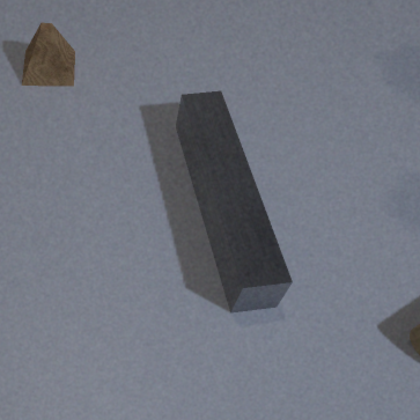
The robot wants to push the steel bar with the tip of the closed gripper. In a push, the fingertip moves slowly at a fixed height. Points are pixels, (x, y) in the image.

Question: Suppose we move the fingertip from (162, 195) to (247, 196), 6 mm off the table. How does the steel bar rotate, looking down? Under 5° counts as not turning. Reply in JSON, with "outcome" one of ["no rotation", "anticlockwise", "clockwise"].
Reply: {"outcome": "clockwise"}
